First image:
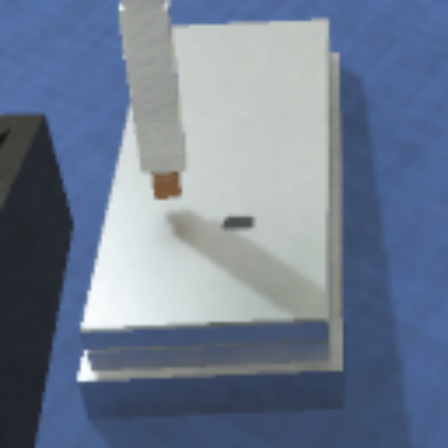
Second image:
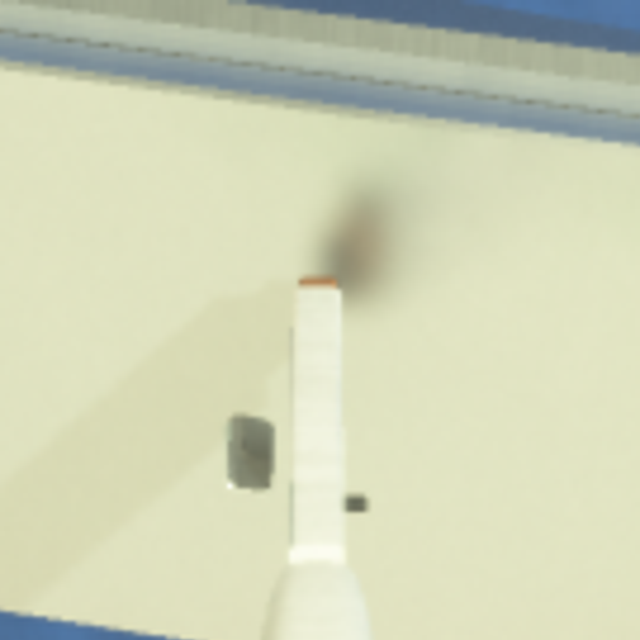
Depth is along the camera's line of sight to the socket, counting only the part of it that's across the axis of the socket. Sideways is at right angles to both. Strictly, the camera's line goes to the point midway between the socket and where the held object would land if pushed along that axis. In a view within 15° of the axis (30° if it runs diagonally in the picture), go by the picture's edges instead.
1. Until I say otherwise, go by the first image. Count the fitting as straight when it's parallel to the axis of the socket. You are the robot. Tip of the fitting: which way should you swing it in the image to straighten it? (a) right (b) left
a

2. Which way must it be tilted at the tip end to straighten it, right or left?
right

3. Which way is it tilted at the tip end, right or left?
left

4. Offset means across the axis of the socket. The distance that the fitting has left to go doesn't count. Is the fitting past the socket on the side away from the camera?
Yes

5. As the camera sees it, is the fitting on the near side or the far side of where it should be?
the far side

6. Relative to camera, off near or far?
Far

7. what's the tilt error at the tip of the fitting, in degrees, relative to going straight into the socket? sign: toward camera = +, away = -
+11°

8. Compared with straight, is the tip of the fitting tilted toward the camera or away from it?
The tip is tilted 11° toward the camera.

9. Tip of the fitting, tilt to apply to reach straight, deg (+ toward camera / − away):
-11°

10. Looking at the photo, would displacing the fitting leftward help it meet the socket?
No
